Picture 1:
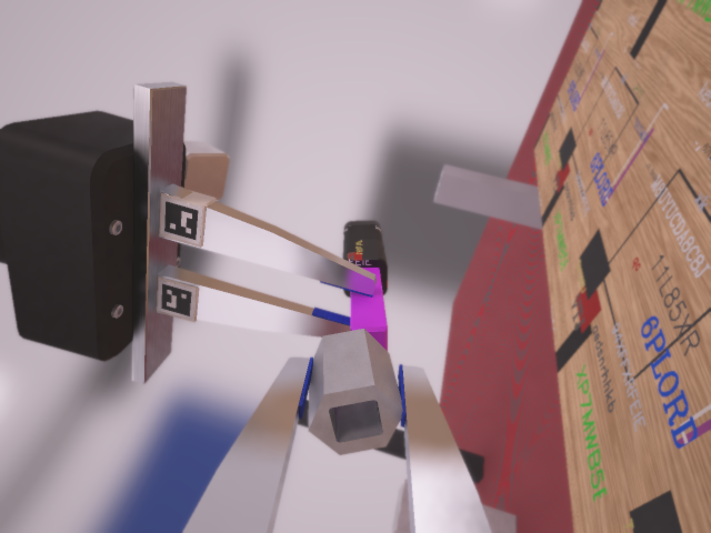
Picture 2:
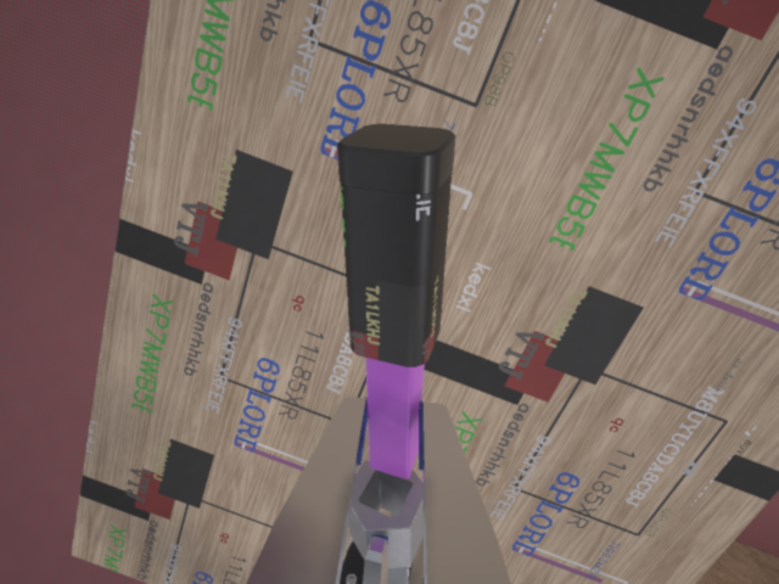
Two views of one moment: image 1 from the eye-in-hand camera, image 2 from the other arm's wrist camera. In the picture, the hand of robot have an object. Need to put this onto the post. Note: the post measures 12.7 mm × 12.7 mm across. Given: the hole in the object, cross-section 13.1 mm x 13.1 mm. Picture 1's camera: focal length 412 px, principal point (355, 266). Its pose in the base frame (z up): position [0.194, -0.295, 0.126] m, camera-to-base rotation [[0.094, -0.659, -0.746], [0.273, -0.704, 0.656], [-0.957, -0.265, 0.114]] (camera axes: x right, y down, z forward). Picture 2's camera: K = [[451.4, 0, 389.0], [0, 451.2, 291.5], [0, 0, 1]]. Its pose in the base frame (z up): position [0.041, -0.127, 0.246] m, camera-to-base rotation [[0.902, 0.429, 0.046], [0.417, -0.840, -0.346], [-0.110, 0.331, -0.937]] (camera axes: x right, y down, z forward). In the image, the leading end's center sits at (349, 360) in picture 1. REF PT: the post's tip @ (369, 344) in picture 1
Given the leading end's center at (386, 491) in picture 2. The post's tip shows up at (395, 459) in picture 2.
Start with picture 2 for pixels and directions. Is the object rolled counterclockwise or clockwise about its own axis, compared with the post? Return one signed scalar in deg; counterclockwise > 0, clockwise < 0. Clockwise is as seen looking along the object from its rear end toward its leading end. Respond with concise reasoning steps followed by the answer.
Across its leading end, its midline runs from (354, 476) to (419, 507)
Matched to the post, that would run from (352, 480) to (421, 503)
So it's rolled about 7° counterclockwise
Answer: 7
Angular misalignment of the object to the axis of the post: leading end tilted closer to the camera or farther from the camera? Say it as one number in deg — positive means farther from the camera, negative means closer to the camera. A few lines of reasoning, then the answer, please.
Leading end at (386, 491)
20 mm back along its center line: (387, 523)
If it were straight, that would be at (386, 527)
The difference has a component of 4.2 px farther from the camera
At about 2.89 px/mm, that's 4.2 / 2.89 = 1.5 mm
Its rear end leans asin(1.5 / 20) = 4° that way, so its leading end points closer to the camera
Answer: -4
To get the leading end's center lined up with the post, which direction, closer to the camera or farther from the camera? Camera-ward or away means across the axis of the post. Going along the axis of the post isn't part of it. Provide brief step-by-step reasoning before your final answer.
Picture 2: leading end at (386, 491), post at (395, 459)
Picture 1: leading end at (349, 360), post at (369, 344)
Let g be the gap along the axis, d the offset away from picture 2's camera, and s the offset to the right in picture 2
s ≈ -2.8 mm
In picture 2 it looks 9.5 mm out along the axis: 0.6 g - 0.8 d - 0.01 s = 9.5
In picture 1 it looks 4.7 mm out along the axis: 0.6 g + 0.29 d - 0.75 s = 4.7
Solving: g = 7.4 mm, d = -6.3 mm
Answer: farther
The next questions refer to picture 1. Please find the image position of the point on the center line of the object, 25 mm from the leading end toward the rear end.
(356, 418)
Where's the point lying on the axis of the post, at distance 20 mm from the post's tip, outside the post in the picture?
(372, 385)
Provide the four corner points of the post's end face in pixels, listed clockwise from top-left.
(353, 332), (385, 331), (385, 356), (354, 357)
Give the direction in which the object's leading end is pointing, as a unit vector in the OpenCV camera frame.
[-0.09, -0.43, 0.90]
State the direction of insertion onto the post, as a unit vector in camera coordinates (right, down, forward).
[-0.01, -0.43, 0.90]
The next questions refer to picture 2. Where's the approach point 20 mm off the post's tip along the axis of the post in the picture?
(394, 497)
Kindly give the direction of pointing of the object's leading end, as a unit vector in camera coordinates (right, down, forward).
[-0.03, -0.80, -0.60]
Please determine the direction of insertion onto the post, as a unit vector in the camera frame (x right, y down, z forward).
[0.00, -0.84, -0.54]
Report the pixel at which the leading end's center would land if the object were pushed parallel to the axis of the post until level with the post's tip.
(385, 477)
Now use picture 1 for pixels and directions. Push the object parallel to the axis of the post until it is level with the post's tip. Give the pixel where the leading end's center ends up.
(349, 346)
